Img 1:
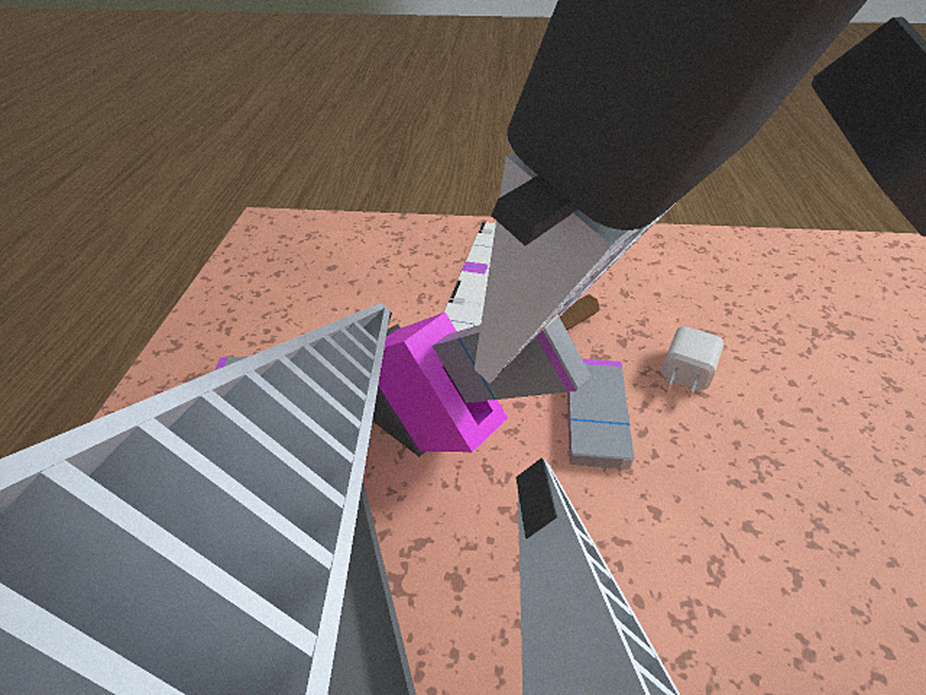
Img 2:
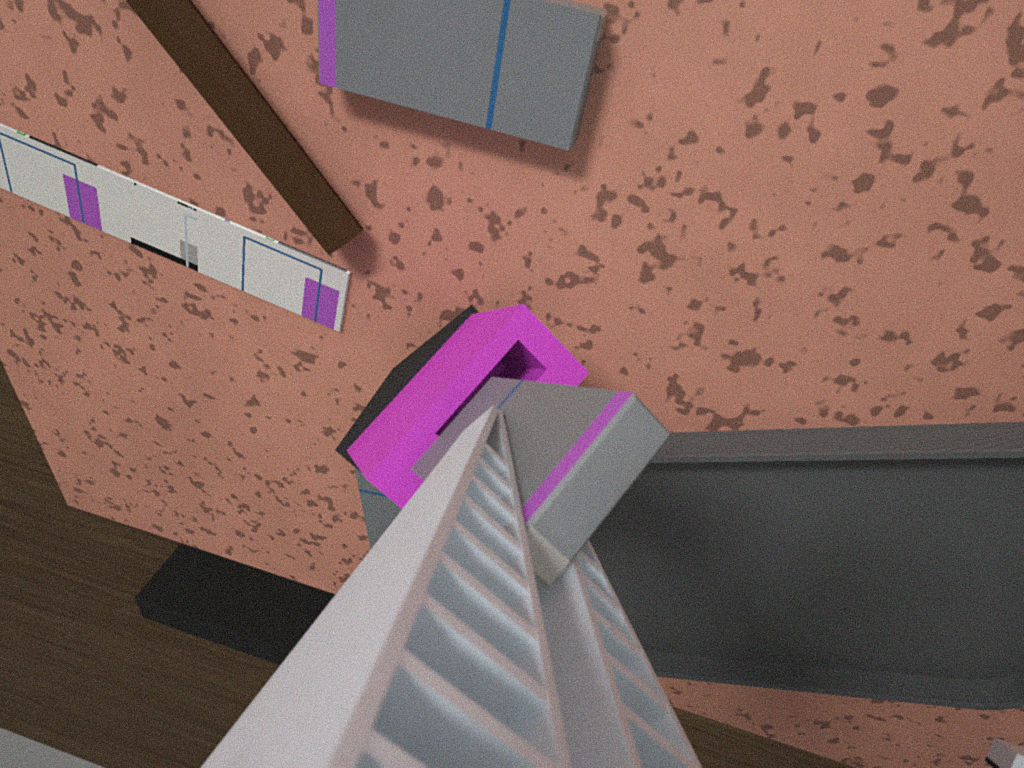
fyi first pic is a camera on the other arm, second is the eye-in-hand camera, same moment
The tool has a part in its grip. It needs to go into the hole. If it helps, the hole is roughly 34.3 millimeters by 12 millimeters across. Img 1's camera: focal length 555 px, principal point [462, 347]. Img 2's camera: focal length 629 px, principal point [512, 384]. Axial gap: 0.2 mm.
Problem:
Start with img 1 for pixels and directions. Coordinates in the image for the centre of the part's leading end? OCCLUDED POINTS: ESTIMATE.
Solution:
[455, 369]
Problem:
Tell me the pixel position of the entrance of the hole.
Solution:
[468, 389]
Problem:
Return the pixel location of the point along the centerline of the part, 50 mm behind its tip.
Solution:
[522, 355]
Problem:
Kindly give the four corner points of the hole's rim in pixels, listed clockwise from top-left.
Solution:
[442, 366], [458, 353], [493, 411], [477, 425]
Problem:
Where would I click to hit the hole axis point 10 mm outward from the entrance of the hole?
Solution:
[480, 387]
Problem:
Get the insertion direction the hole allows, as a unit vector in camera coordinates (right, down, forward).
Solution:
[-0.56, 0.14, 0.81]
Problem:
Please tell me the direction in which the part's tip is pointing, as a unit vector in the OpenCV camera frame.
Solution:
[-0.56, 0.14, 0.81]
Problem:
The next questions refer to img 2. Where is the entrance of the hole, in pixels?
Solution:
[492, 400]
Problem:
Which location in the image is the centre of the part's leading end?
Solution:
[464, 434]
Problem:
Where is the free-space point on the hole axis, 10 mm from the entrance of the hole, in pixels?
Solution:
[505, 402]
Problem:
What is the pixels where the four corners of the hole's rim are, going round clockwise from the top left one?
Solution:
[518, 339], [547, 369], [466, 462], [435, 433]
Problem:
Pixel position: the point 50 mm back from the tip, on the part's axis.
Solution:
[535, 465]
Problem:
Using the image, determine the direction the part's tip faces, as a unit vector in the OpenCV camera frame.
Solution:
[-0.35, -0.05, 0.94]
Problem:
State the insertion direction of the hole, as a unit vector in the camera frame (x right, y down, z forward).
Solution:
[-0.35, -0.05, 0.94]
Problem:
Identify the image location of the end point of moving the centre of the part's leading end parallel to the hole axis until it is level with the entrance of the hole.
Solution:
[464, 434]
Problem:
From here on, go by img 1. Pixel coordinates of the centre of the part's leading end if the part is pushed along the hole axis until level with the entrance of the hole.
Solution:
[455, 369]
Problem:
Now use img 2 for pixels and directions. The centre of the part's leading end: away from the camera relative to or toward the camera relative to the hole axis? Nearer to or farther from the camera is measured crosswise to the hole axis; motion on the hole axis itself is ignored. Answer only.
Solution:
toward
